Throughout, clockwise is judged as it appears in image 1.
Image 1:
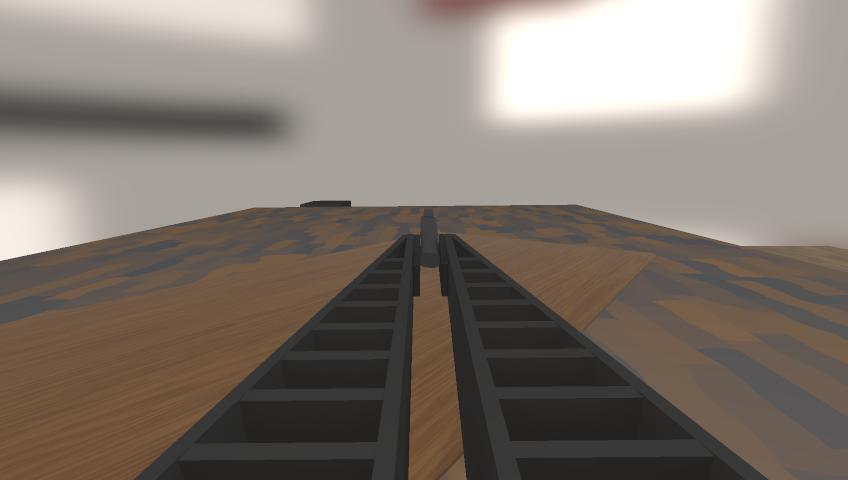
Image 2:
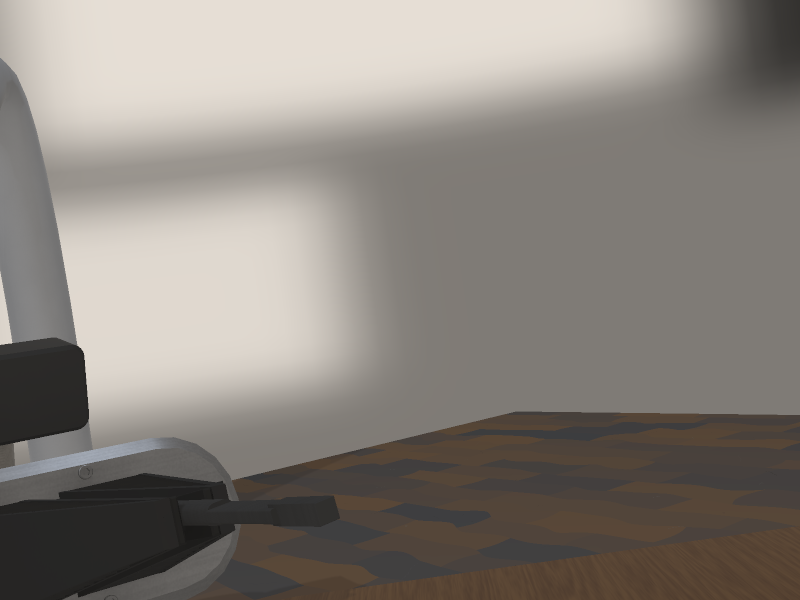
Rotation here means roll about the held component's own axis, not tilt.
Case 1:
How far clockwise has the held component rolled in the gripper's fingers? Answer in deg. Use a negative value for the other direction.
6
